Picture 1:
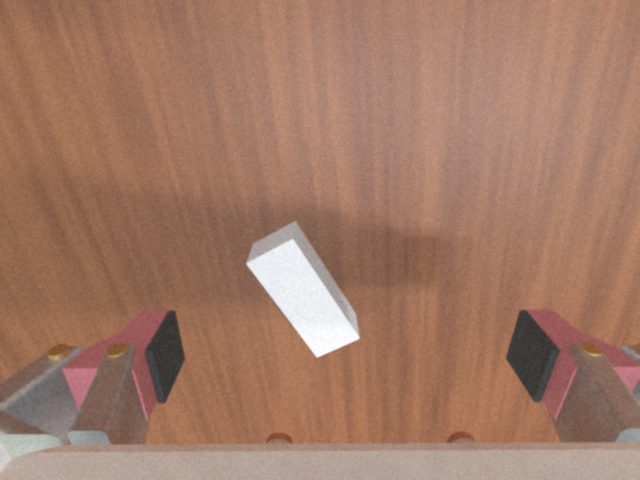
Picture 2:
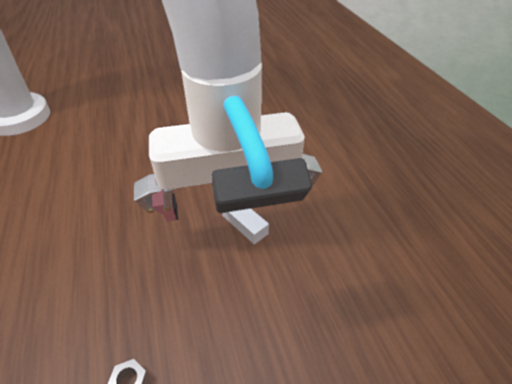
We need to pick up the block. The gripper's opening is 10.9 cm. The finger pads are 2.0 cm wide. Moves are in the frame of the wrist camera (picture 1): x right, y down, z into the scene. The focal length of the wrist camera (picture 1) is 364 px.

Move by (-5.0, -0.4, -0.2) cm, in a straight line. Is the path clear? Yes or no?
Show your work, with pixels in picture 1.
Path of the gripper's tip: (347, 334) to (193, 325)
Height above the table: 4.6 cm to 4.6 cm
Nothing is in the way.
Answer: Yes

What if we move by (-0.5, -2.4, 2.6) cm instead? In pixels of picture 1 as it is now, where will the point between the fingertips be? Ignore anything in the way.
(329, 258)

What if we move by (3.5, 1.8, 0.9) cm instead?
(444, 380)
